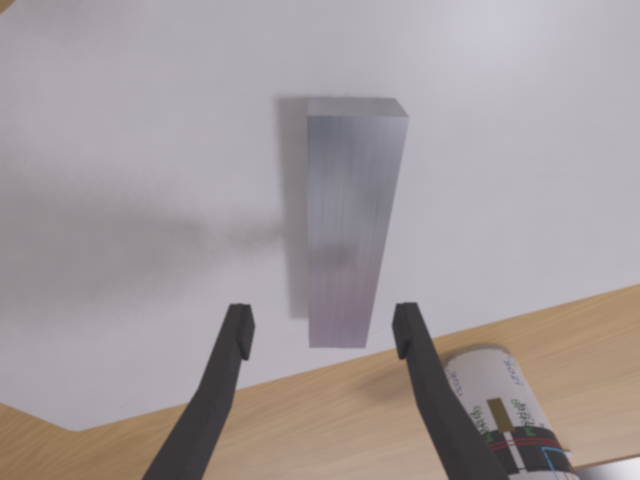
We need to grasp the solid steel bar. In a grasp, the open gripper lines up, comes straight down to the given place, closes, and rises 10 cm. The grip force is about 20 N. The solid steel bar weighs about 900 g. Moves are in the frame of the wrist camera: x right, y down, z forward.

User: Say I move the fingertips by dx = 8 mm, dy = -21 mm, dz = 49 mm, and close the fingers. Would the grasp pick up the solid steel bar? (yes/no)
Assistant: yes

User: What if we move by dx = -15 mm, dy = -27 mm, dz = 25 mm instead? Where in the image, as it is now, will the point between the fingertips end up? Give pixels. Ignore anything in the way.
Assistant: [289, 239]

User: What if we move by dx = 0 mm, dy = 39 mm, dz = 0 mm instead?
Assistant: [323, 423]
